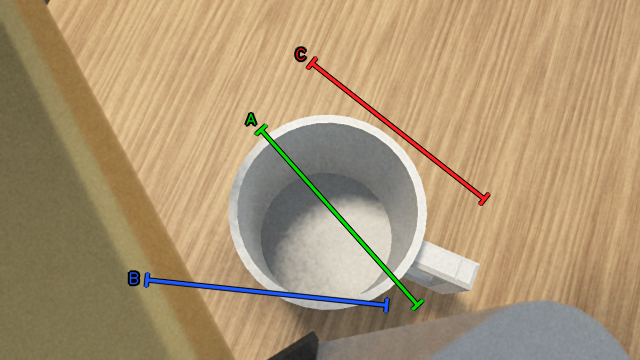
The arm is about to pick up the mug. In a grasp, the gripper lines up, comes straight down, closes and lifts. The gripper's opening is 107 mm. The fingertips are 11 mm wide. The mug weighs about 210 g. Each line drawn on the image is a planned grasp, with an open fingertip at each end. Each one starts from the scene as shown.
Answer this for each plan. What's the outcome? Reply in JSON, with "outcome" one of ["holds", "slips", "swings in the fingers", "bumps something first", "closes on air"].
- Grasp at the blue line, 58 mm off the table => {"outcome": "slips"}
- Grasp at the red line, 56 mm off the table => {"outcome": "closes on air"}
